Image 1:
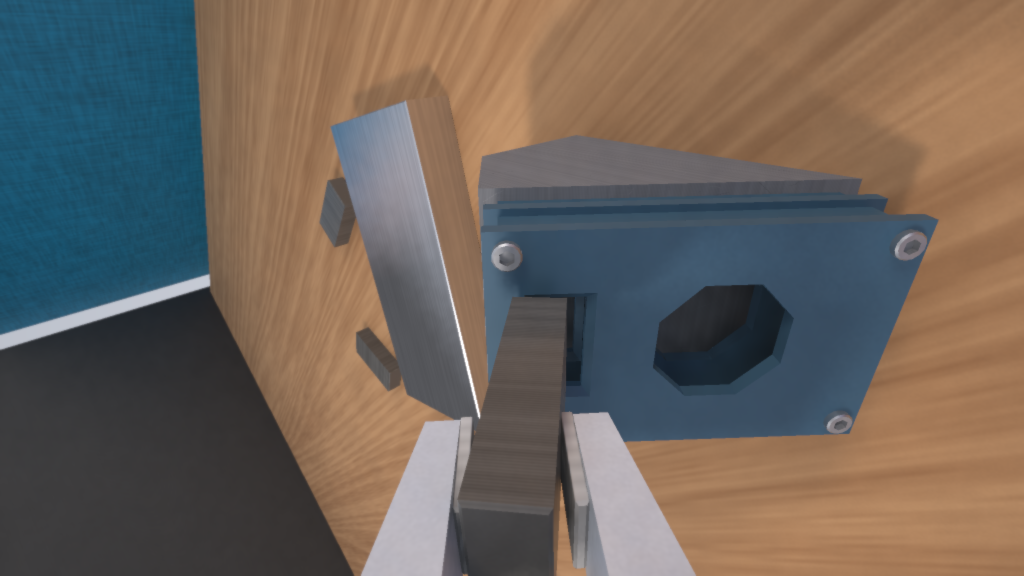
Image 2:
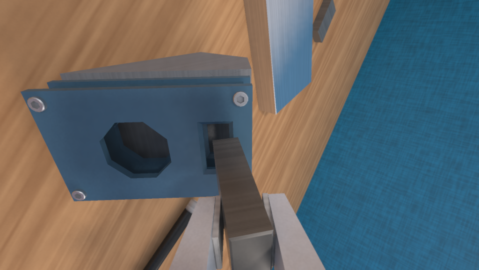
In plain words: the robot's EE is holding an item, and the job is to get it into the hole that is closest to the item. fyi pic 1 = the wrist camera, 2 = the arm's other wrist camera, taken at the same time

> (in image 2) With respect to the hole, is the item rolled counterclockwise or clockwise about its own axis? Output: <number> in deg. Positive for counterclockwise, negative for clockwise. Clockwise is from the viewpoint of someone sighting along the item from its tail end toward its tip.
+1
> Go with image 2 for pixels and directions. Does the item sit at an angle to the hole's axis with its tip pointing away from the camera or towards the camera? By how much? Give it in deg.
away, 1°
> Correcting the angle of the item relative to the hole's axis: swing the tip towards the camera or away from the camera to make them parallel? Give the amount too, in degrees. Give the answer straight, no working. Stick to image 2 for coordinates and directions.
towards, 1°
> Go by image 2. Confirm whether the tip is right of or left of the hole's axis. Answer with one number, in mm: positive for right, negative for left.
+5.5
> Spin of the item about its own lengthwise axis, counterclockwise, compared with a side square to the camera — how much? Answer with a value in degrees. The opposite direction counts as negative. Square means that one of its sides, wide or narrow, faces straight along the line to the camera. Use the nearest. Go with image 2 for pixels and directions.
-7
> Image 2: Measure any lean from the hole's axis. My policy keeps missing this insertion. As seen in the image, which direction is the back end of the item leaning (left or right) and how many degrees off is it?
Right, 9 degrees
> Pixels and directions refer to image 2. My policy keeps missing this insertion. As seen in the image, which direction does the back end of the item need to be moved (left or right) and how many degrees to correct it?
Left, 9 degrees
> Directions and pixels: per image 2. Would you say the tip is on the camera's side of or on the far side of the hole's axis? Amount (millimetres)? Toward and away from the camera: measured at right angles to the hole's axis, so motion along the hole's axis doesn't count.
far side, 3.7 mm
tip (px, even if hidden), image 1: x=540, y=344
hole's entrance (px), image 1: x=559, y=348
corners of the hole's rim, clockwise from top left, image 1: x=532, y=302, x=588, y=300, x=582, y=390, x=532, y=392
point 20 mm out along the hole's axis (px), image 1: x=569, y=403
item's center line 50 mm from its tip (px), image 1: x=513, y=542
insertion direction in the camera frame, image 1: [-0.03, -0.47, 0.88]
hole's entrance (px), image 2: x=217, y=149
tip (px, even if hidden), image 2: x=227, y=160
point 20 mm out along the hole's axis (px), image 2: x=214, y=174
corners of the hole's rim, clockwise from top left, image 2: x=201, y=125, x=228, y=125, x=230, y=170, x=206, y=171
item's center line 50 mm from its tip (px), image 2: x=249, y=252
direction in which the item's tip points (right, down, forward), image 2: [-0.19, -0.46, 0.87]
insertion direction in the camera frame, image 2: [-0.03, -0.47, 0.88]
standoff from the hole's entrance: 4.1 mm
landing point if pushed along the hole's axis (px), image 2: x=227, y=156
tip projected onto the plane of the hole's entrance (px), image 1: x=539, y=334
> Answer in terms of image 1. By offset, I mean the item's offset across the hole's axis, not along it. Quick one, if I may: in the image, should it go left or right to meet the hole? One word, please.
right
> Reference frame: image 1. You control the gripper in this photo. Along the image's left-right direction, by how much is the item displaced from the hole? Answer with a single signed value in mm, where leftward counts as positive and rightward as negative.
+4.3 mm
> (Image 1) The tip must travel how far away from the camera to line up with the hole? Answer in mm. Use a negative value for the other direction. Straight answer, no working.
+5.0
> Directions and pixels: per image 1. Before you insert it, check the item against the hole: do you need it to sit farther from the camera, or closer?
Farther
